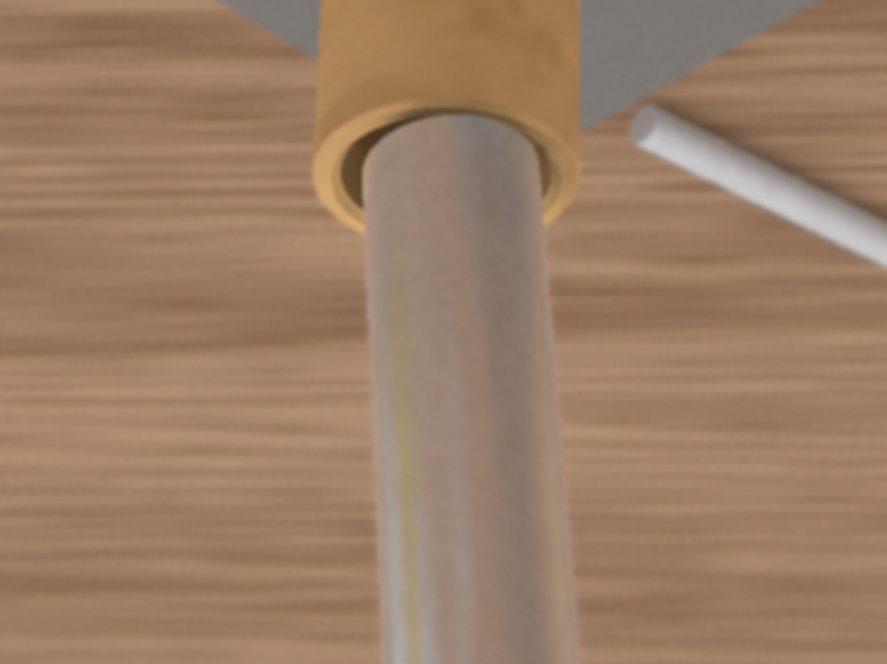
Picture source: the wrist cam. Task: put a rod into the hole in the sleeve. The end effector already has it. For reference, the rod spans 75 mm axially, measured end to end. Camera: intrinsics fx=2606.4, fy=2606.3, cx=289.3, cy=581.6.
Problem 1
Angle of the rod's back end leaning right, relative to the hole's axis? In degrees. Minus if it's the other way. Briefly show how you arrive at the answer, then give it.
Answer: Tip at (450, 172)
30 mm back along its center line: (476, 583)
If it were straight, that would be at (441, 602)
The difference has a component of 34.3 px right
At about 17.32 px/mm, that's 34.3 / 17.32 = 2.0 mm
Its back end leans asin(2.0 / 30) = 4° that way, so its tip points left
So: +4

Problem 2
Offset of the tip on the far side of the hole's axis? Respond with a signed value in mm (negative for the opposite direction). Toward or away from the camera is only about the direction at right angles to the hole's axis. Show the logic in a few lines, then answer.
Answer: Tip at (450, 172), hole at (445, 182)
Gap along the axis ≈ 1.8 mm
Pushed straight in, it lands at (451, 149)
Its miss has a component of 33.8 px closer to the camera
Scale that way ≈ 8.94 px/mm
Offset = 33.8 / 8.94 = 3.8 mm
So: -3.8

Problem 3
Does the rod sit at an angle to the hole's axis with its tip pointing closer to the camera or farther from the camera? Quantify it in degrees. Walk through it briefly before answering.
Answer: If it were straight, the rod would be seen about 56° from end-on
It's seen about 51° from end-on
Its back end leans 56 - 51 = 5° closer to the camera, so its tip points farther from the camera
So: Farther, 5°
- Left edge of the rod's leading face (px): (362, 176)
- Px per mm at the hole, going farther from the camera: 8.8
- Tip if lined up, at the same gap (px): (445, 206)
